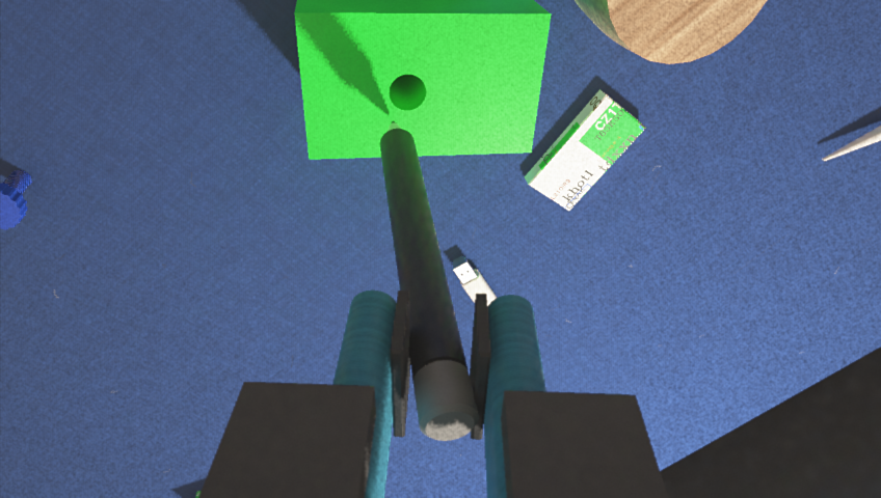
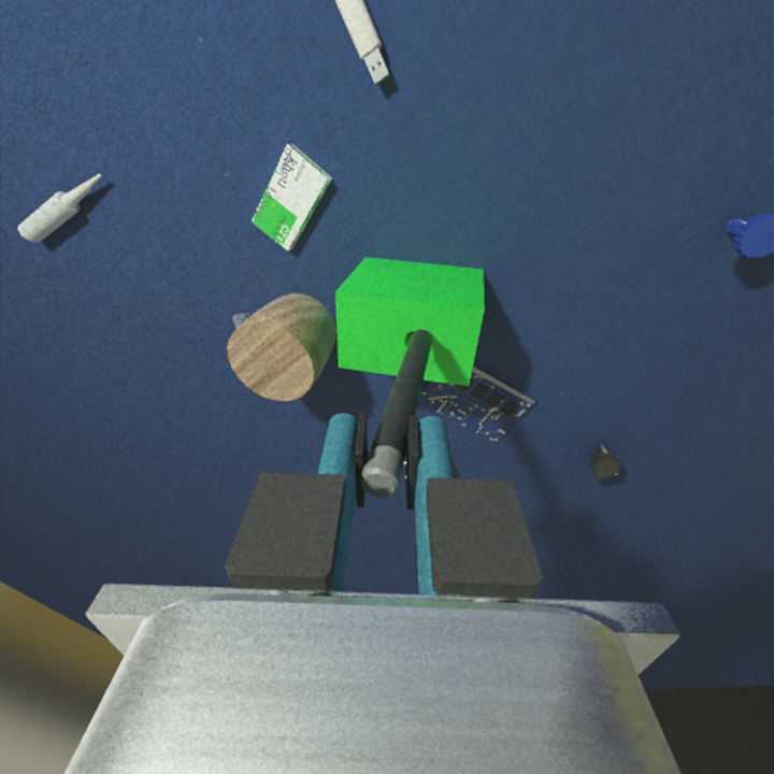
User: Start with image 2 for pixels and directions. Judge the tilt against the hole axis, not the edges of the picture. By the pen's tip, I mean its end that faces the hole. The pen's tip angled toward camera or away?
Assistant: away
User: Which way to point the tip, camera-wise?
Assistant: Toward the camera.
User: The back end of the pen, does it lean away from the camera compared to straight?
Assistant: No
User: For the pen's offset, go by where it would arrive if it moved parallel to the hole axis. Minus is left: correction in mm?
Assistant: -3.4 mm
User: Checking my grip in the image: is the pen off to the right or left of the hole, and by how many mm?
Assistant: Right, 3.4 mm
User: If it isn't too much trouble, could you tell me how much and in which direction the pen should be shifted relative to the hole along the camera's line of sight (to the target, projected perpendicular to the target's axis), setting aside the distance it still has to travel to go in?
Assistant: 9.7 mm away from the camera
